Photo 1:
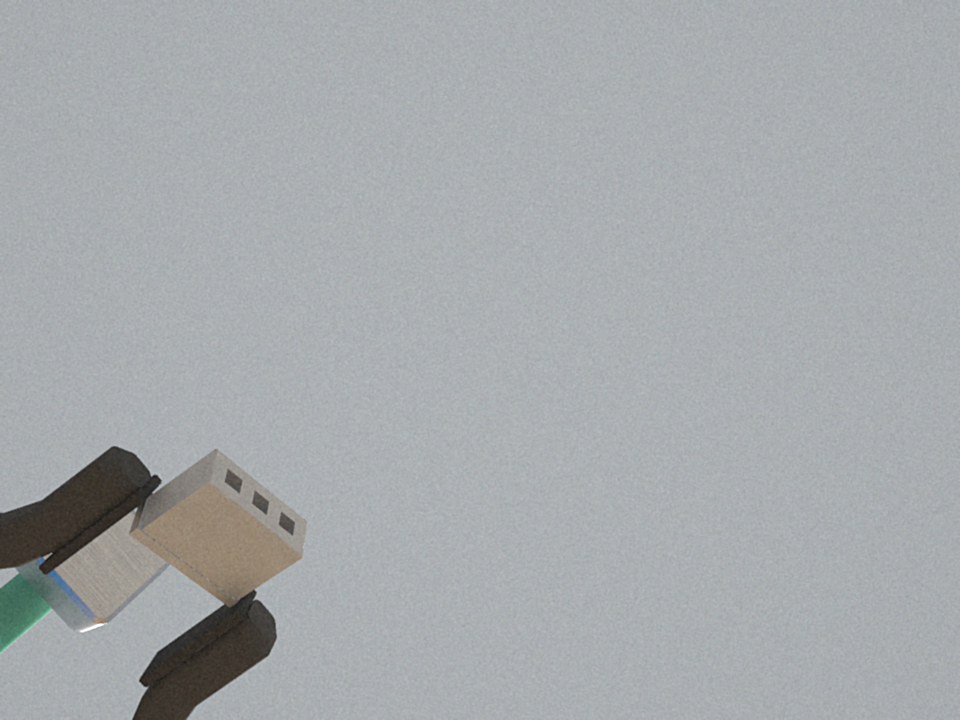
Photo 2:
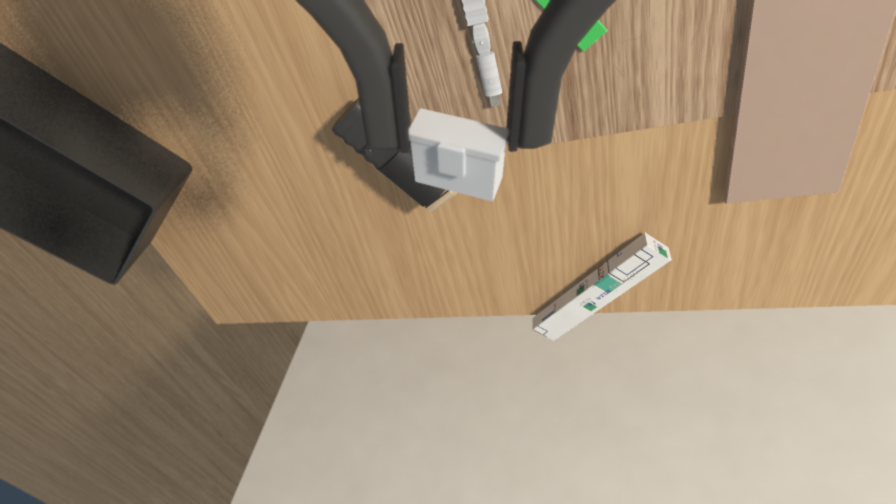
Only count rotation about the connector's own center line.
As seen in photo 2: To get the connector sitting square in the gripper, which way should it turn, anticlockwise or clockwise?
anticlockwise
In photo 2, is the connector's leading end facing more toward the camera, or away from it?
away
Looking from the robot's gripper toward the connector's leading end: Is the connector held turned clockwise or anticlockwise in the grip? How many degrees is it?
clockwise, 19°
